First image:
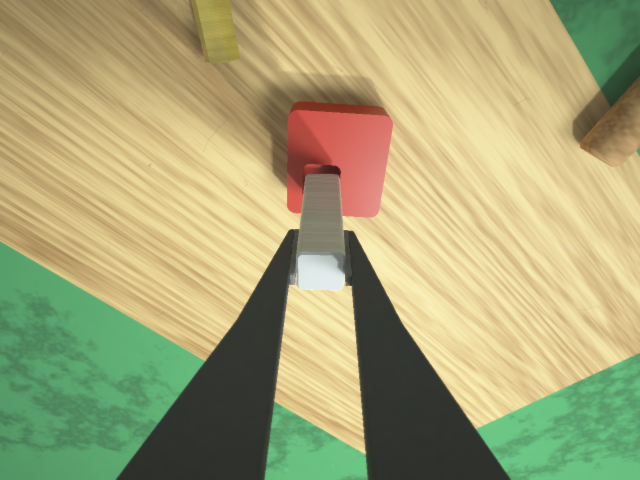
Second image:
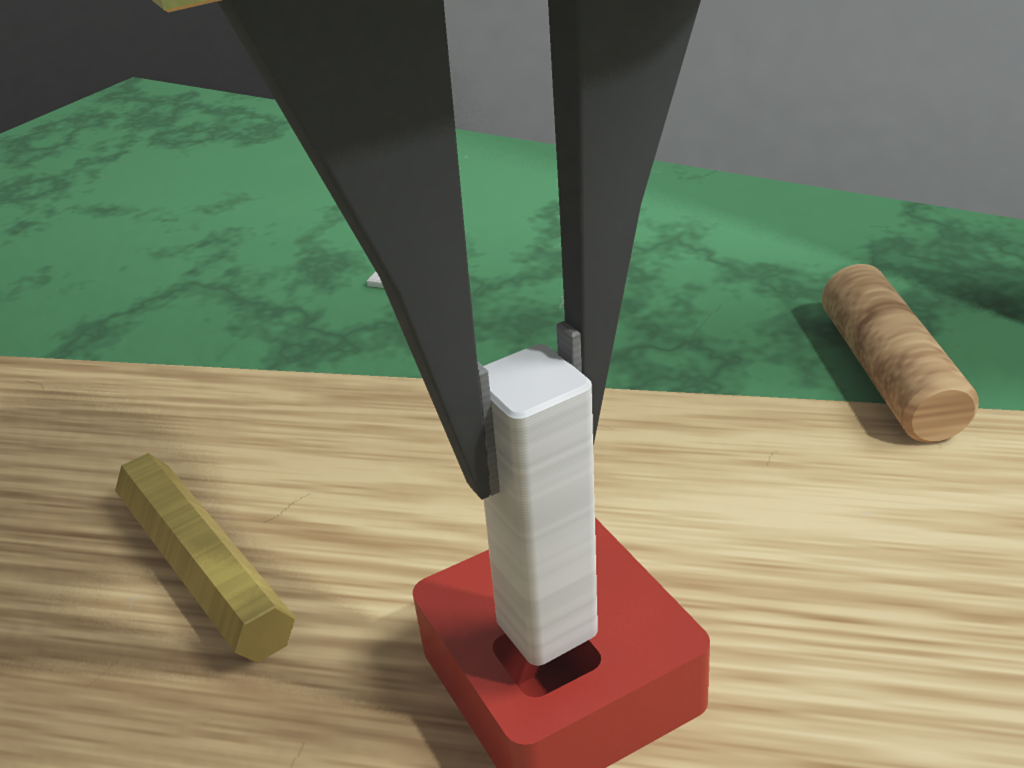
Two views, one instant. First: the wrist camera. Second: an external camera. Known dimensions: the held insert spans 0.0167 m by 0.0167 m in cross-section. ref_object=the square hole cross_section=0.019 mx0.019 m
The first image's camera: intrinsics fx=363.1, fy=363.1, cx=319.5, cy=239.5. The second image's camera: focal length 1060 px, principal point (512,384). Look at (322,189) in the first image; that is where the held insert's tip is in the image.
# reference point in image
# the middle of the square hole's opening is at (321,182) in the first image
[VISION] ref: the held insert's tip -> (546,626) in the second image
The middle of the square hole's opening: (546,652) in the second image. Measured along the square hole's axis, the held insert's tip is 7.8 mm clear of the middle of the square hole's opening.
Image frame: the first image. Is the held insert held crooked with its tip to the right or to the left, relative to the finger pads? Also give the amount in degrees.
0.0°
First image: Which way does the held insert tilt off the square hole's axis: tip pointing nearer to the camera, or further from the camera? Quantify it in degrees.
2.1° nearer
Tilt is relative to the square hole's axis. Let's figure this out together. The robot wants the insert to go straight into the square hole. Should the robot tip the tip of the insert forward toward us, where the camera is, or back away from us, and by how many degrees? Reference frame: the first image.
Back away from us, 2.1 degrees.
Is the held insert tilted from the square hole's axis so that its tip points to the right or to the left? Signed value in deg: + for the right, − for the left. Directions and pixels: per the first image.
-0.1
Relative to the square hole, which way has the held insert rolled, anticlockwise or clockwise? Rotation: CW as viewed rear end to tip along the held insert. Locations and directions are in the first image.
Anticlockwise
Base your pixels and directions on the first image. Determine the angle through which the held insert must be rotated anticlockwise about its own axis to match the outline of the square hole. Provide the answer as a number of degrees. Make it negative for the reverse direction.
-2.5
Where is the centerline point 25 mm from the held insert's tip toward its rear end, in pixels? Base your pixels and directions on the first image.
(321,214)
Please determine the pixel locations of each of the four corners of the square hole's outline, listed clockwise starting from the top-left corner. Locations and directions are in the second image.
(486,642), (561,606), (607,662), (529,702)
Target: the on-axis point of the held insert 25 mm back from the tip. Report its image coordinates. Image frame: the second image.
(540,542)
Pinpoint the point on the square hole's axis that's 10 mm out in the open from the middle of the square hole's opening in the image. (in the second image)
(543,620)
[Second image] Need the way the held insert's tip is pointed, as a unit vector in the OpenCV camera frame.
[0.06, 0.80, 0.60]
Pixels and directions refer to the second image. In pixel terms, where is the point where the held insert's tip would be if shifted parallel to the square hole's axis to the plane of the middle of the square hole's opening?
(549,651)
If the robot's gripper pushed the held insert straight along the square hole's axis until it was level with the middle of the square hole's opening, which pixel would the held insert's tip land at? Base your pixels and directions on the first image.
(322,182)
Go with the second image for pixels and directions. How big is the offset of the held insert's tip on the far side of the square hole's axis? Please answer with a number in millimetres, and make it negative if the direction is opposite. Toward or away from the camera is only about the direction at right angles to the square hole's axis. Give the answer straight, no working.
0
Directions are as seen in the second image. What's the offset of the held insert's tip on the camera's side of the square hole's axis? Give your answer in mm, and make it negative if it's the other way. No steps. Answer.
0
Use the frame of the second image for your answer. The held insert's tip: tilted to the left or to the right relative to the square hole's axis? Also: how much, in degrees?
1.0° left
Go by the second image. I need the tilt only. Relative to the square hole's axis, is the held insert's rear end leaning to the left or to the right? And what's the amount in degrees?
1.0° right
